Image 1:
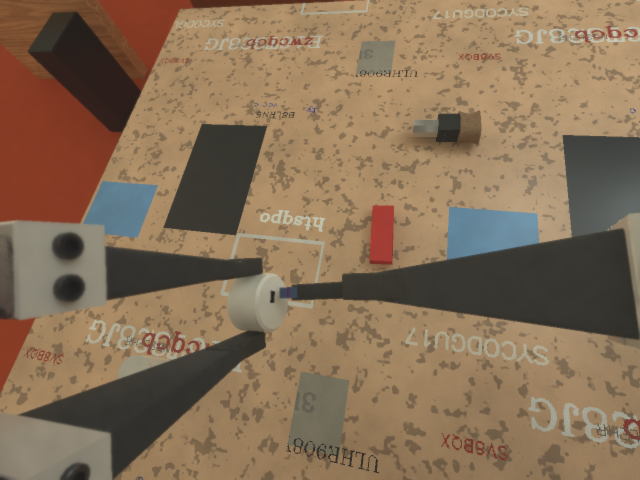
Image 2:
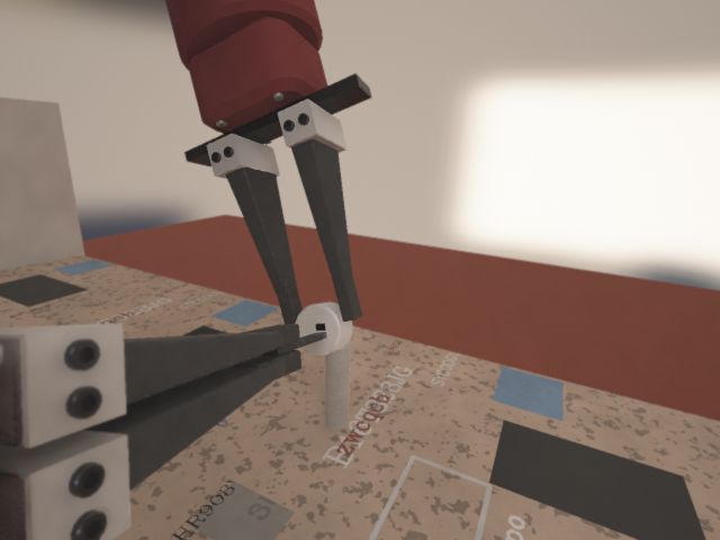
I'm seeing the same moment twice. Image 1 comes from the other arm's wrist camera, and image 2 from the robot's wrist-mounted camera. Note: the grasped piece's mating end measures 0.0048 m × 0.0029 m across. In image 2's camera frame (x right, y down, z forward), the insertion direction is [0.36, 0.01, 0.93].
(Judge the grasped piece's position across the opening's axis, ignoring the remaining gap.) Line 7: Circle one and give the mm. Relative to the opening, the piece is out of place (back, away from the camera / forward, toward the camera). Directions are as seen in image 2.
Forward, toward the camera, 0.8 mm
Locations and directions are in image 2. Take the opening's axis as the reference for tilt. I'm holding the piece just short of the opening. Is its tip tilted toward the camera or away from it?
Away from the camera.
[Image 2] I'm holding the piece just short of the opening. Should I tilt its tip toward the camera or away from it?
Toward the camera.
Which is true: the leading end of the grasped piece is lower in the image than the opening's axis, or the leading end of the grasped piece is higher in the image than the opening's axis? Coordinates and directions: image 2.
lower
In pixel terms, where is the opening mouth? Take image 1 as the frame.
(272,296)
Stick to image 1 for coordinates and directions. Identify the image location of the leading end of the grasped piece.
(280,293)
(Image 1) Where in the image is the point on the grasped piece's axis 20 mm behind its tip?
(319,291)
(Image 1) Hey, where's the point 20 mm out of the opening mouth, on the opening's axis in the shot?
(311,296)
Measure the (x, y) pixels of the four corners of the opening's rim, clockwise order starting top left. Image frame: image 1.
(270,290), (274,290), (274,302), (270,302)
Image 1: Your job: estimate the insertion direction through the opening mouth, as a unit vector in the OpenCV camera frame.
[-0.89, 0.07, 0.44]
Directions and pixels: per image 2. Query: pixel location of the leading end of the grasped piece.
(322,335)
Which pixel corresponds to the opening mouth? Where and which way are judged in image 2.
(320,327)
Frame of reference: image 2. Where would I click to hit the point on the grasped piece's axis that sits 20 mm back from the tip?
(303,341)
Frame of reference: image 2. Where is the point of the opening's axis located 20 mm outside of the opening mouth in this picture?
(300,332)
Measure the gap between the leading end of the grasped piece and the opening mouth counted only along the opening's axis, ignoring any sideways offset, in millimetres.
2.0
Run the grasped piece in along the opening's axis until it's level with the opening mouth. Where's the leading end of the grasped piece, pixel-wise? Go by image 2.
(324,334)
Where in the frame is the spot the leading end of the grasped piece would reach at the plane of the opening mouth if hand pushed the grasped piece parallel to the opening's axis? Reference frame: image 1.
(277,293)
